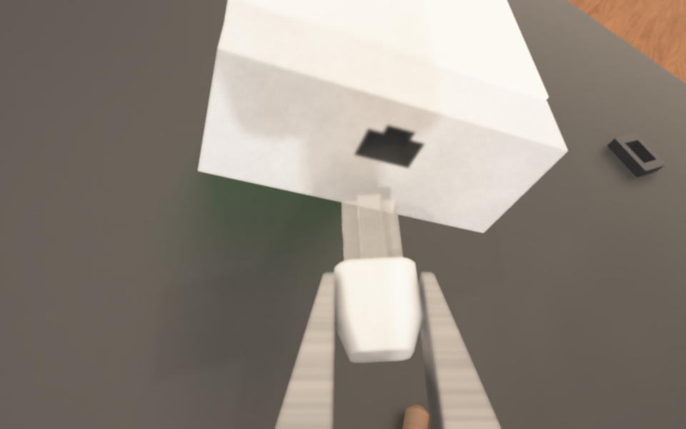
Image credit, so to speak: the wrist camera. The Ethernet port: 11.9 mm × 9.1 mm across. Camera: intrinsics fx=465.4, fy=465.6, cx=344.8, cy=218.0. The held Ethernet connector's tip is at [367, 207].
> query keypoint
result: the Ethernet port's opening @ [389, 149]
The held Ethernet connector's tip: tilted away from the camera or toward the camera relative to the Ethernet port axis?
toward

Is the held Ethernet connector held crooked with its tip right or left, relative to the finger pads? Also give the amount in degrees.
left, 3.1°

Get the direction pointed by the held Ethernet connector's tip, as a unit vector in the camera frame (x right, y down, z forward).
[-0.05, -0.87, 0.48]

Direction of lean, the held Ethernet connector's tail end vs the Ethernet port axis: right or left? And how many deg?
right, 1.4°

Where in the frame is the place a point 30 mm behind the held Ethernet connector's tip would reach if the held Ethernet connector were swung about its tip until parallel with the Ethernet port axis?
[375, 337]

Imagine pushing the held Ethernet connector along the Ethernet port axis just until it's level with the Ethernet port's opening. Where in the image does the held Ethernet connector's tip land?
[366, 179]

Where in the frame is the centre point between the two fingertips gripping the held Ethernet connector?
[377, 281]

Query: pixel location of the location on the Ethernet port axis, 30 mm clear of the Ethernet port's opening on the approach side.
[401, 270]

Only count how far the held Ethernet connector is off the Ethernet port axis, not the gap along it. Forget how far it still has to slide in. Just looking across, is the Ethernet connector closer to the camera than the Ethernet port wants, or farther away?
farther away

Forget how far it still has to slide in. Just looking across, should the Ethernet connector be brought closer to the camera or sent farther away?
closer

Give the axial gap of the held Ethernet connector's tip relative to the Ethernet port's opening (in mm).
8.2 mm

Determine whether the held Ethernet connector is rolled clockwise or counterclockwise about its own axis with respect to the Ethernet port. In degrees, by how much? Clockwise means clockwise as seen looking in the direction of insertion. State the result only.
counterclockwise, 19.9°

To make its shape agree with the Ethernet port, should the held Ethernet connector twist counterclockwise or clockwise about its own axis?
clockwise
